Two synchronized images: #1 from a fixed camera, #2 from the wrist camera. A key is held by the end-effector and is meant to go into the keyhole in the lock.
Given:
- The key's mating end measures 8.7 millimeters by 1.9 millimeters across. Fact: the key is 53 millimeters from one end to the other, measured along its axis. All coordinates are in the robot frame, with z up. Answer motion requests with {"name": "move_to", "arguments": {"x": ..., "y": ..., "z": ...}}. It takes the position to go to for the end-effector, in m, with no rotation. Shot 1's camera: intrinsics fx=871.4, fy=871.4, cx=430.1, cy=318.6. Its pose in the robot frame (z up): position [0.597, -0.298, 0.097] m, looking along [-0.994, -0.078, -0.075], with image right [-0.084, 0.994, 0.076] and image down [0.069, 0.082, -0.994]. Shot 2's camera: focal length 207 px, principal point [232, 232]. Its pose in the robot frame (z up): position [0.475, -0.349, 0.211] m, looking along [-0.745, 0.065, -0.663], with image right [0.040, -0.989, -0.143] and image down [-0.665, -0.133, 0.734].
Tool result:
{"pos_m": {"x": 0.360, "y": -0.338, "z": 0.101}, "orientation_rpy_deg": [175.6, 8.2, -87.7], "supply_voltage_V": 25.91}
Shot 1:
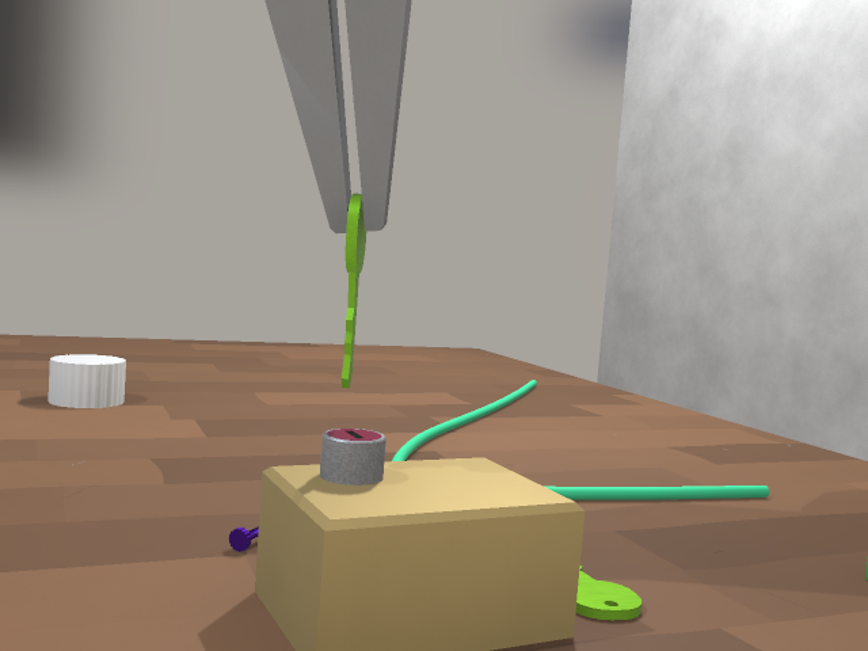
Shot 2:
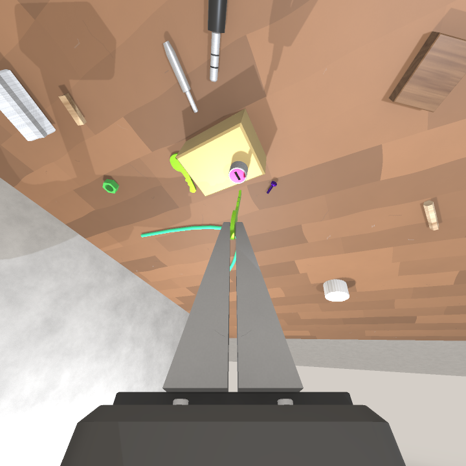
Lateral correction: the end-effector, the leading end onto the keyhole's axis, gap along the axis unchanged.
{"name": "move_to", "arguments": {"x": 0.369, "y": -0.333, "z": 0.101}}
